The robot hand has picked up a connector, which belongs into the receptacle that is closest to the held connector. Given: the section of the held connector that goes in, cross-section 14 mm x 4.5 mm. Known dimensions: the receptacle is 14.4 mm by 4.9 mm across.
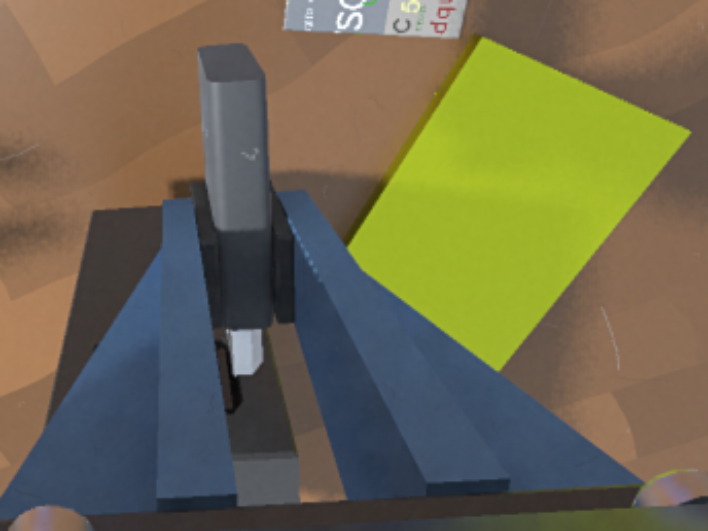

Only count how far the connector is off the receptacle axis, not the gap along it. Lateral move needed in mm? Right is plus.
-3.2 mm

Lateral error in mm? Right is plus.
3.2 mm

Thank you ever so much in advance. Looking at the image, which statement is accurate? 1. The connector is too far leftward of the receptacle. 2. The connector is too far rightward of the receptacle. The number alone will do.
2
